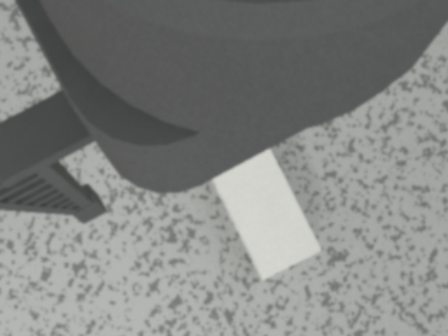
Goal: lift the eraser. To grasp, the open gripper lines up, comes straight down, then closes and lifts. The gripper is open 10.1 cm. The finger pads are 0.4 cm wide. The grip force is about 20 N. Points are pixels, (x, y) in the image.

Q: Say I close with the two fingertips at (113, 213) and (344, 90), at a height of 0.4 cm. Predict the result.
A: It's held firmly, and lifts cleanly.
